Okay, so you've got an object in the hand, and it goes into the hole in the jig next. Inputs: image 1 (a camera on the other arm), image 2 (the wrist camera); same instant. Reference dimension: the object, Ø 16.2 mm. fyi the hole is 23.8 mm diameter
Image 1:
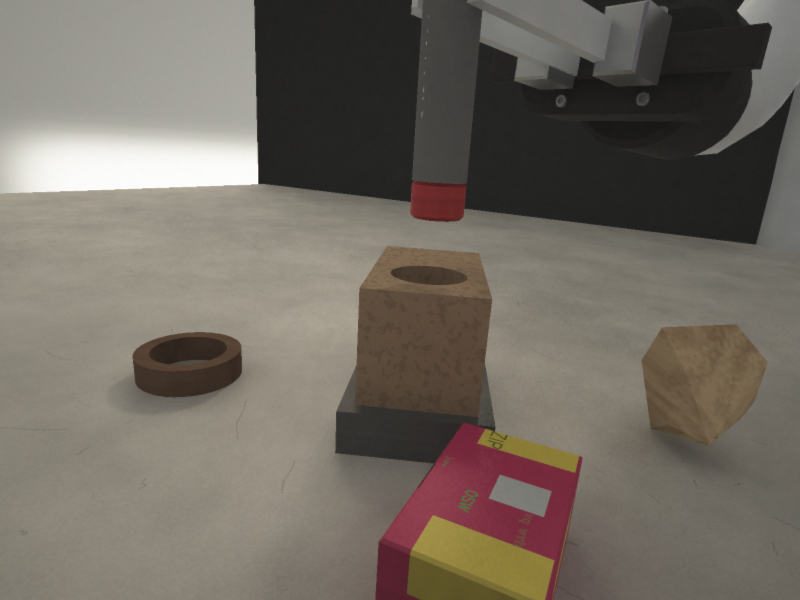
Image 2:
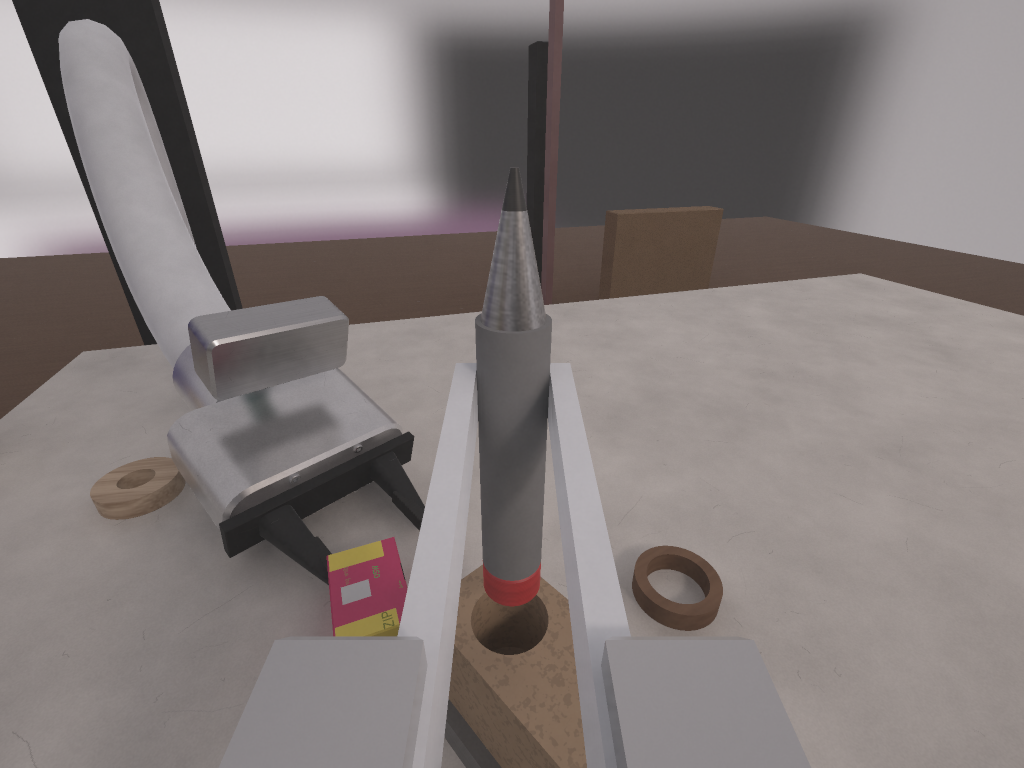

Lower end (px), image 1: (436, 218)
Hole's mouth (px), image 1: (428, 274)
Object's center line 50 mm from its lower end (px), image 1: (450, 34)
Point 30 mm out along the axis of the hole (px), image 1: (436, 174)
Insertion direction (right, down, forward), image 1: [-0.06, 0.95, 0.29]
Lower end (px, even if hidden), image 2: (511, 584)
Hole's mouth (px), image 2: (509, 617)
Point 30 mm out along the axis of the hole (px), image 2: (509, 546)
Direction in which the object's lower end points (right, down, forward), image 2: [-0.01, 0.89, 0.46]
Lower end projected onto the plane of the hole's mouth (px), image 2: (511, 623)
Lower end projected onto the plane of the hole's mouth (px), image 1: (432, 273)
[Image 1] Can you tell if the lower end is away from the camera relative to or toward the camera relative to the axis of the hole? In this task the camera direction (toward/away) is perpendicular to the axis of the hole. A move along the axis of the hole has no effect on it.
Away
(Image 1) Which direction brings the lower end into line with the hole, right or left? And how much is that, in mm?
Left, 0.9 mm
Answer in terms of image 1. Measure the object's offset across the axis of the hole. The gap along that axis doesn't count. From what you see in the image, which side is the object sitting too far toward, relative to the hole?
The right
